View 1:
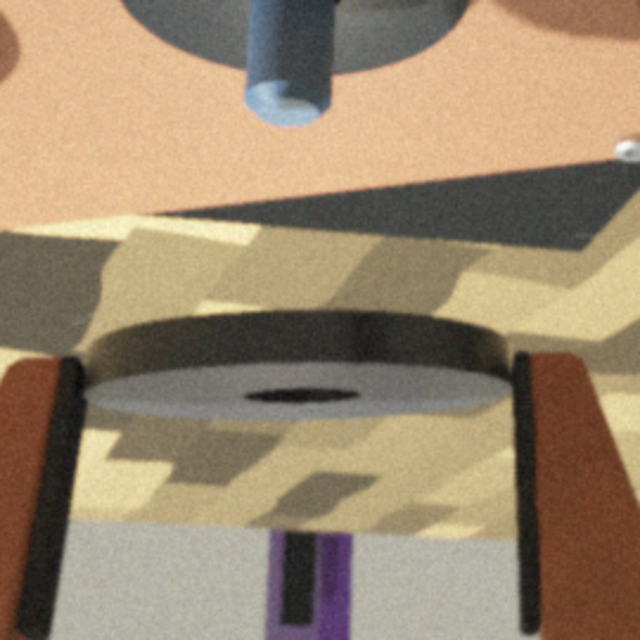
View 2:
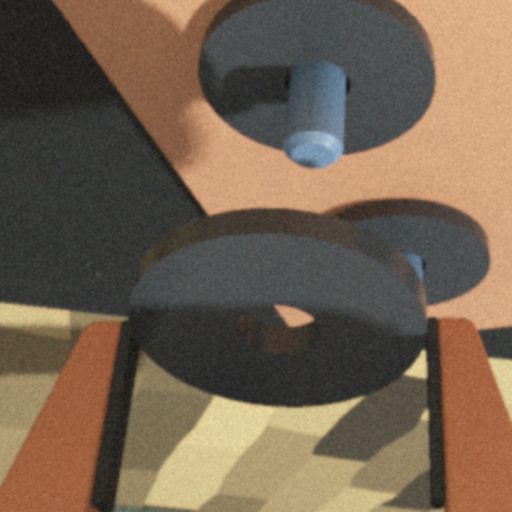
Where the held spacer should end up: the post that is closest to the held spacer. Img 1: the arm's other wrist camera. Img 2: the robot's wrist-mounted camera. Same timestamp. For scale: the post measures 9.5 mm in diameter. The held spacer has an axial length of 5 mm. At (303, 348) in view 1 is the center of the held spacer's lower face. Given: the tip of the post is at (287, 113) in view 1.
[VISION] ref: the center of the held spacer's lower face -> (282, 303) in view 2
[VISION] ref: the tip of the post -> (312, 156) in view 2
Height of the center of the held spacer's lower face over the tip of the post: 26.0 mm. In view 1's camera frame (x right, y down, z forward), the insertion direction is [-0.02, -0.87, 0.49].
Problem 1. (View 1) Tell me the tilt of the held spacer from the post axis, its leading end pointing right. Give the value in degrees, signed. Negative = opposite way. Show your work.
Leading end at (303, 348)
10 mm back along its center line: (301, 455)
If it were straight, that would be at (298, 453)
The difference has a component of 3.1 px right
At about 10.7 px/mm, that's 3.1 / 10.7 = 0.3 mm
Its back end leans asin(0.3 / 10) = 2° that way, so its leading end points left
Final answer: -2

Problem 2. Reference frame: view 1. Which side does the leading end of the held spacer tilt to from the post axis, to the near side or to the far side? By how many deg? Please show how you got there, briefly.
If it were straight, the held spacer would be seen about 73° from end-on
It's seen about 81° from end-on
Its back end leans 81 - 73 = 8° to the far side, so its leading end points to the near side
Final answer: near side, 8°
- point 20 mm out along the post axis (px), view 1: (277, 290)
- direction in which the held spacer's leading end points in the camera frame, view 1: [-0.03, -0.93, 0.37]
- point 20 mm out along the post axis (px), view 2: (305, 265)
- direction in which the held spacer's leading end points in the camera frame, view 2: [0.00, -0.67, 0.74]
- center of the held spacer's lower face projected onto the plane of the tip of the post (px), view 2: (295, 156)
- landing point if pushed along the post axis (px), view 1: (313, 112)

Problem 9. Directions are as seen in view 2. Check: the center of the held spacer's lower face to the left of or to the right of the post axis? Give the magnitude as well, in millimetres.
left, 2.8 mm

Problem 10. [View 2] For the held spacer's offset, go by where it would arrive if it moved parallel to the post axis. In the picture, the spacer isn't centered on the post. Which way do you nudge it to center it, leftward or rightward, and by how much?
Rightward, 2.8 mm

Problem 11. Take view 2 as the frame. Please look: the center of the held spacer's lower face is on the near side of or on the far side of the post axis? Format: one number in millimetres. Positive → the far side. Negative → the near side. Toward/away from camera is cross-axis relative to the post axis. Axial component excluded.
0.5
